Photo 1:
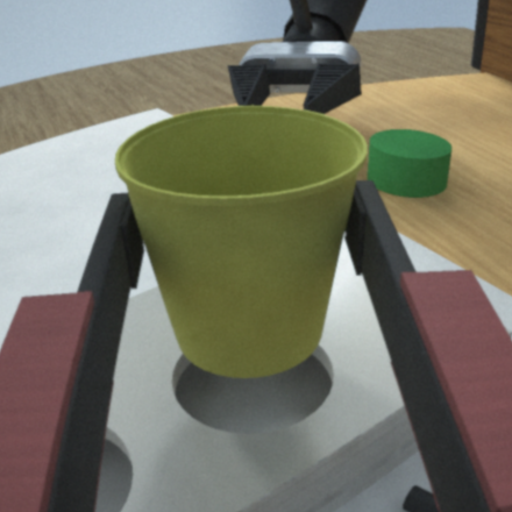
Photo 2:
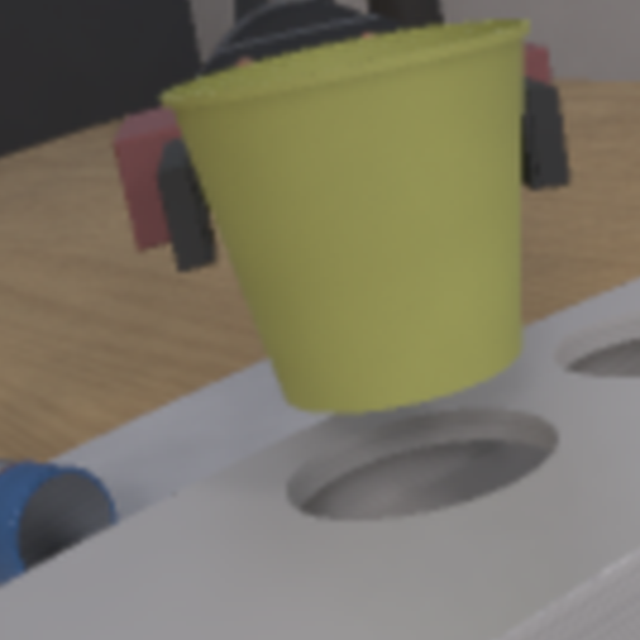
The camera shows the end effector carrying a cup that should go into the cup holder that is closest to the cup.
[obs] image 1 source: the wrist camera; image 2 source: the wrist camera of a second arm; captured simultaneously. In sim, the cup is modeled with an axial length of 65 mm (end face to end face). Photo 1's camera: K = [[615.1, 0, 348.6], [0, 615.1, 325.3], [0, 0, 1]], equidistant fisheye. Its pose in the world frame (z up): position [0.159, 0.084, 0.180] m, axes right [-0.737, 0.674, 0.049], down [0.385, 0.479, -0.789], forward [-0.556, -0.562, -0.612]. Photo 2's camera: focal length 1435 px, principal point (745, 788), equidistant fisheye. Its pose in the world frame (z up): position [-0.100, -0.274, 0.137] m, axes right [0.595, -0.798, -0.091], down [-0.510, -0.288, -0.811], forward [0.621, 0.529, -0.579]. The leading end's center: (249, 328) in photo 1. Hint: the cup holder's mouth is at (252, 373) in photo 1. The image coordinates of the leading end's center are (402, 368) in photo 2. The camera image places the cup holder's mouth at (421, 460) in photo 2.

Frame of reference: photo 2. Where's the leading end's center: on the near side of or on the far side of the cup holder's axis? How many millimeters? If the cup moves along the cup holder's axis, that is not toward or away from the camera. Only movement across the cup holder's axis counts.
0 mm

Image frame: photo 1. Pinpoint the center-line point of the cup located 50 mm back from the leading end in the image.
(242, 190)

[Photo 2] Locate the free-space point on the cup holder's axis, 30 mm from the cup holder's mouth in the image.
(393, 322)

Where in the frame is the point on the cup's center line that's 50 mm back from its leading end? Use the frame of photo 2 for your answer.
(357, 126)

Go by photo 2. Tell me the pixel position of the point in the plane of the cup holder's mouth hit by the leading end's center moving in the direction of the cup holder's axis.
(421, 460)

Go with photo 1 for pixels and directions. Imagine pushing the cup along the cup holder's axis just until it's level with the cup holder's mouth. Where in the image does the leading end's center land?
(252, 373)
